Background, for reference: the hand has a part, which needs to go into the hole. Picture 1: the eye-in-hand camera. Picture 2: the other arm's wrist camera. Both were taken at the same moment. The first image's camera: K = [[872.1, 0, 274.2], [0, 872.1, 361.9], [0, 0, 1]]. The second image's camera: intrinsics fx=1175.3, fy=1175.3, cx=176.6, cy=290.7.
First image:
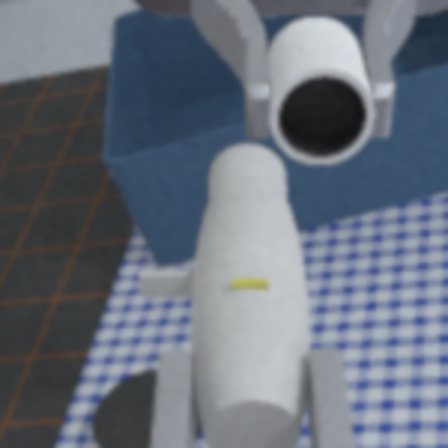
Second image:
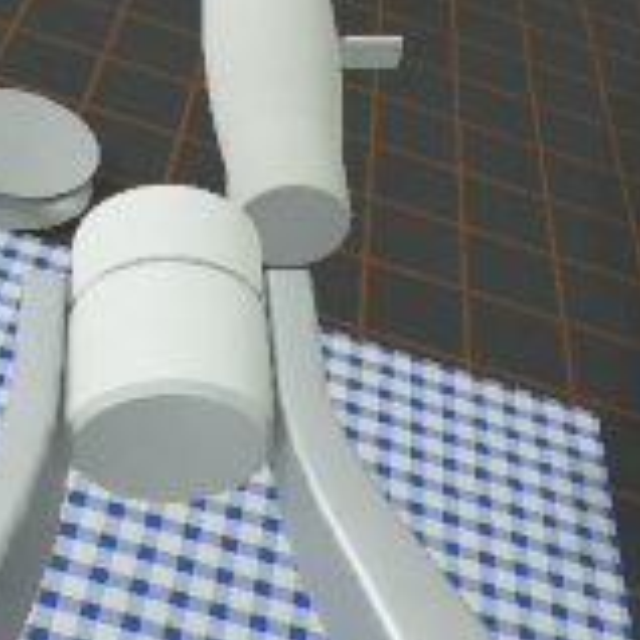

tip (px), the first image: [247, 176]
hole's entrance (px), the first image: [322, 118]
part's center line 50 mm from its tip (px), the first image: [251, 367]
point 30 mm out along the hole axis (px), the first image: [336, 208]
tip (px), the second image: [291, 227]
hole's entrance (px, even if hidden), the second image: [166, 253]
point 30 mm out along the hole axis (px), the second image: [163, 67]
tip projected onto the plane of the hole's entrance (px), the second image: [298, 291]
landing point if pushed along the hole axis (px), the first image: [247, 150]
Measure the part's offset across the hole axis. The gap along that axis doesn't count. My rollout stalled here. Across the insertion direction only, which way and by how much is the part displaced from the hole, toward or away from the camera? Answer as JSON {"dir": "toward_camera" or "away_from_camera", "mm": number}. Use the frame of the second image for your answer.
{"dir": "away_from_camera", "mm": 7}
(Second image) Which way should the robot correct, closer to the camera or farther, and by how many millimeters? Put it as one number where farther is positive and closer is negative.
-7 mm
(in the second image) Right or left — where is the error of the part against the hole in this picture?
Right
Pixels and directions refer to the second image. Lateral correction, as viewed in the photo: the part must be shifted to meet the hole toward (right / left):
Left
